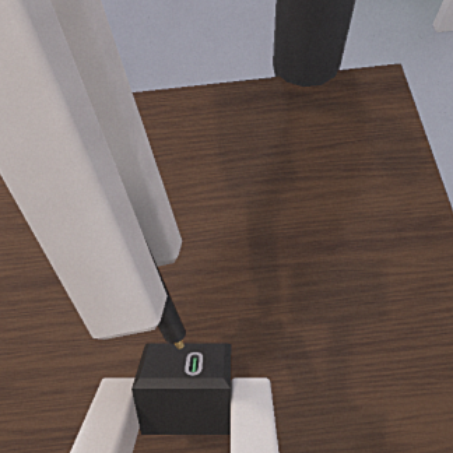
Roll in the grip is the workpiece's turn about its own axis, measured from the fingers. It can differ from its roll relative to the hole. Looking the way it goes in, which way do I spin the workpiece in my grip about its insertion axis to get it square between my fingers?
Clockwise
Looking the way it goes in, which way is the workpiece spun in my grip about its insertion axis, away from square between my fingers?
Counterclockwise
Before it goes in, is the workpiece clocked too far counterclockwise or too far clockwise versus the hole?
counterclockwise
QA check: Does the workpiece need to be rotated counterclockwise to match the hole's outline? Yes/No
No
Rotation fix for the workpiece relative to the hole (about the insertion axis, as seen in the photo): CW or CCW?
CW
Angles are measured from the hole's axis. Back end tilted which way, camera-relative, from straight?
Toward the camera.
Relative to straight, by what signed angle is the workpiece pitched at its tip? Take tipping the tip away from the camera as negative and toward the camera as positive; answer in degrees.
-14°
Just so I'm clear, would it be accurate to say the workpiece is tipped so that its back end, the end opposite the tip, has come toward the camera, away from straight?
Yes
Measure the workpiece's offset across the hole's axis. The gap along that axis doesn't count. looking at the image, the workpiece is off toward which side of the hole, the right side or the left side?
the left side
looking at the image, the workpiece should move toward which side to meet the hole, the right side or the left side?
the right side
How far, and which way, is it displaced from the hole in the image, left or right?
5 mm left
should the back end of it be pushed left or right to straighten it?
right
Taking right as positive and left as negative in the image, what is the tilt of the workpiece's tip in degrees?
12°
